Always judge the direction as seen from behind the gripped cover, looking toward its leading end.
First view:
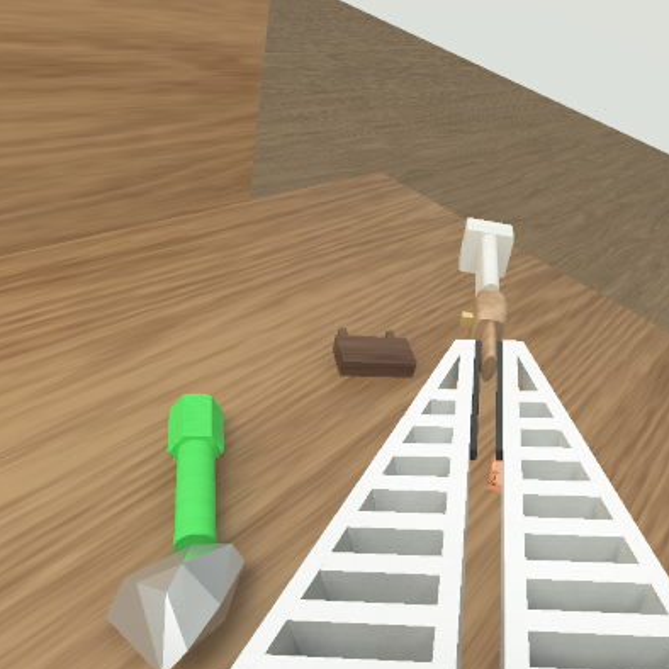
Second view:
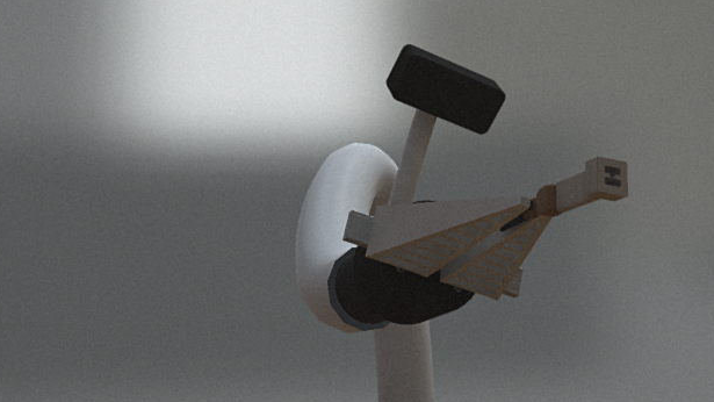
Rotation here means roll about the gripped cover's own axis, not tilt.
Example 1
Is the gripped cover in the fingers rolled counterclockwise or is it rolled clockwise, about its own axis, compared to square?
clockwise
